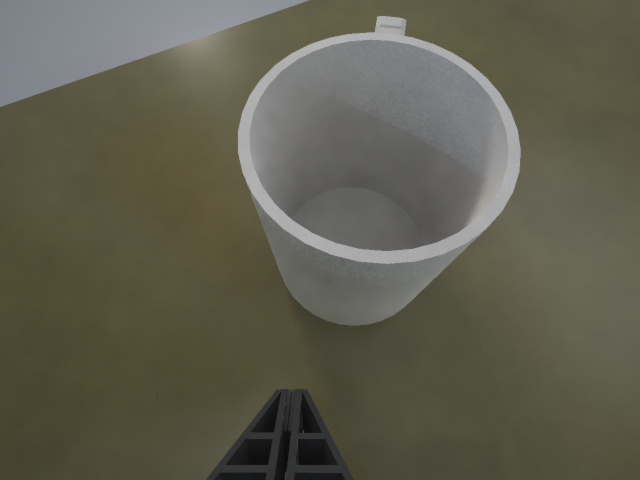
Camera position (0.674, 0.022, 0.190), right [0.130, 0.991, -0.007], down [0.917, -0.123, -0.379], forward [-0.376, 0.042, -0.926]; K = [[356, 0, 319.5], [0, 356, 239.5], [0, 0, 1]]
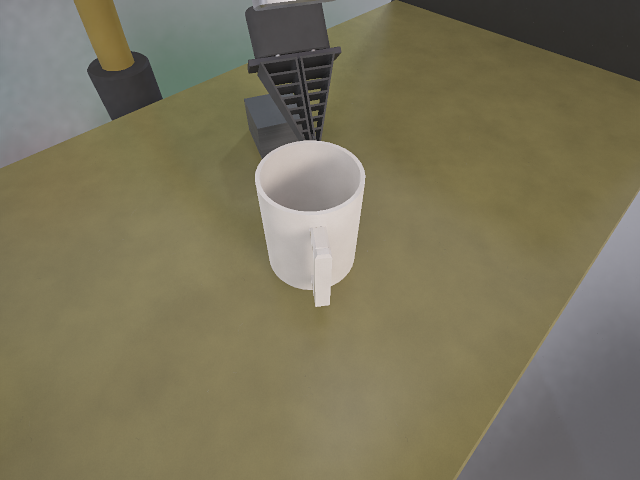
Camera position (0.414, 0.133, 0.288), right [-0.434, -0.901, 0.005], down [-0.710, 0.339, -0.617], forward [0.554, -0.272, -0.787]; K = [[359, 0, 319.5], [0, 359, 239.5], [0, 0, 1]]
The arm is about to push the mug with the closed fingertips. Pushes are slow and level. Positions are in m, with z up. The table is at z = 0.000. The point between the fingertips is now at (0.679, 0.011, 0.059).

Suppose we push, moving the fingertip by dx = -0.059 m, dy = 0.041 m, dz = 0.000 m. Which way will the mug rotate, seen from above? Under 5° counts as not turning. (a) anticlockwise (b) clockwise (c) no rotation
a
